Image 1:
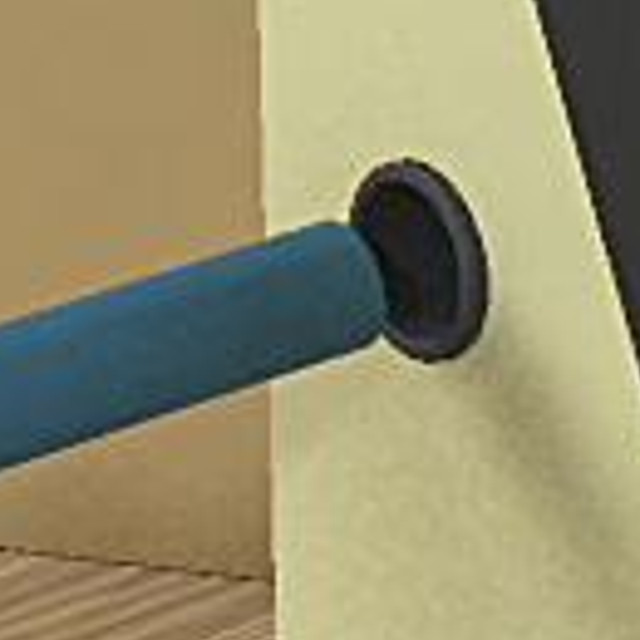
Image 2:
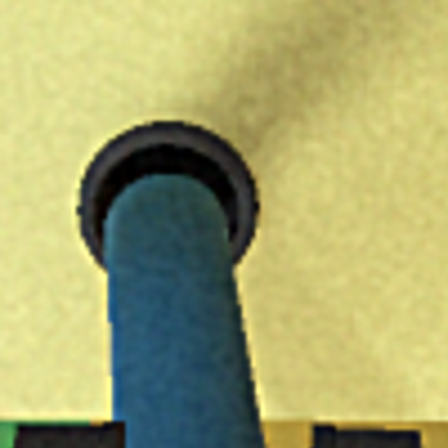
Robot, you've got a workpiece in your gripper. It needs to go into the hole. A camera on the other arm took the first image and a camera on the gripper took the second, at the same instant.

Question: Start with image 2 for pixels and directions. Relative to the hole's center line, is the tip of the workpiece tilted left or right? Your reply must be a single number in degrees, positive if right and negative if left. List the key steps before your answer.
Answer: Tip at (165, 231)
30 mm back along its center line: (182, 382)
If it were straight, that would be at (153, 383)
The difference has a component of 28.1 px right
At about 14.68 px/mm, that's 28.1 / 14.68 = 1.9 mm
Its rear end leans asin(1.9 / 30) = 4° that way, so its tip points left
Final answer: -4
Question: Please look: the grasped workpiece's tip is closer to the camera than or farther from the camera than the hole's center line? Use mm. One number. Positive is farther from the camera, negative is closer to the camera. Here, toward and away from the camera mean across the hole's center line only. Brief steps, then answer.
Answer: Image 2: tip at (165, 231), hole at (167, 213)
Image 1: tip at (343, 284), hole at (406, 263)
Let g be the gap along the axis, d the offset away from image 2's camera, and s the offset to the right in image 2
s ≈ 0.0 mm
In image 2 it looks 1.4 mm out along the axis: 0.34 g + 0.94 d = 1.4
In image 1 it looks 4.8 mm out along the axis: 0.81 g + 0.52 d + 0.27 s = 4.8
Solving: g = 6.5 mm, d = -0.9 mm
Final answer: -0.9
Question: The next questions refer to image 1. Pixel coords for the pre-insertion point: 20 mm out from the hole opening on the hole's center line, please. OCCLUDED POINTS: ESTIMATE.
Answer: (185, 318)
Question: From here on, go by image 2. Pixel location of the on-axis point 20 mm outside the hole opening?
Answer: (160, 304)
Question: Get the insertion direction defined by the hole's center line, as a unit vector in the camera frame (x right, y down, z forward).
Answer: [-0.02, -0.52, 0.86]
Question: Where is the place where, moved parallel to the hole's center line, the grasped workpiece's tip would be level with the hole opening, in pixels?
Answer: (168, 203)
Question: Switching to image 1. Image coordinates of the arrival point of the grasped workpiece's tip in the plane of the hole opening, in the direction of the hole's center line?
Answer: (413, 267)
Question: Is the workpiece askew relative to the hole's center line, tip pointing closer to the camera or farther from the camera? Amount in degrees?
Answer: Closer, 1°
